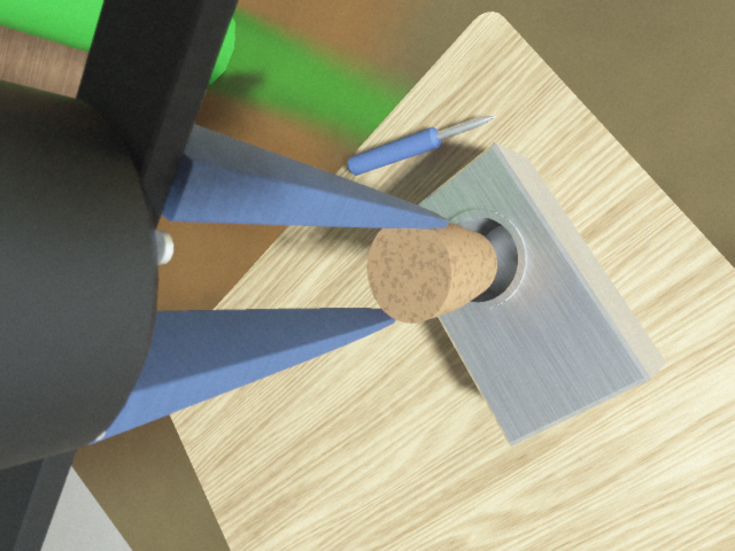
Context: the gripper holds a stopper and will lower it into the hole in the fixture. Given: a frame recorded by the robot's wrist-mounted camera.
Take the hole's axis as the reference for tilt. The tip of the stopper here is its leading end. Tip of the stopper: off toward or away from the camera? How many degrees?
Toward, 6°
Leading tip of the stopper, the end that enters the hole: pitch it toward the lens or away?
Away
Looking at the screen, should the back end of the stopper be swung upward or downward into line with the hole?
upward
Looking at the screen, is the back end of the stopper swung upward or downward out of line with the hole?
downward
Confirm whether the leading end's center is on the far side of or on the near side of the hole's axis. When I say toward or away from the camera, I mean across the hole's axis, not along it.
far side
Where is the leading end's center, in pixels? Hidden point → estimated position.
[467, 263]
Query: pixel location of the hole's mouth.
[476, 259]
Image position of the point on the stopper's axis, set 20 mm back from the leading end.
[439, 267]
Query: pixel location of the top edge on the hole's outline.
[477, 216]
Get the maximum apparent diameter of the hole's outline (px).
85
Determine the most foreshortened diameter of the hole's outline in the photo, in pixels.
79
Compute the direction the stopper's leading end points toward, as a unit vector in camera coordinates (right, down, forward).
[0.65, -0.09, 0.76]
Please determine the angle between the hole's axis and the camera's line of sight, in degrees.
24
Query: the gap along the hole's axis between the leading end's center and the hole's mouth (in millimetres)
6.5
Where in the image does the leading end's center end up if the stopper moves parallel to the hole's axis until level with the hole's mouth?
[474, 263]
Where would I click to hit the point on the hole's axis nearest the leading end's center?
[469, 259]
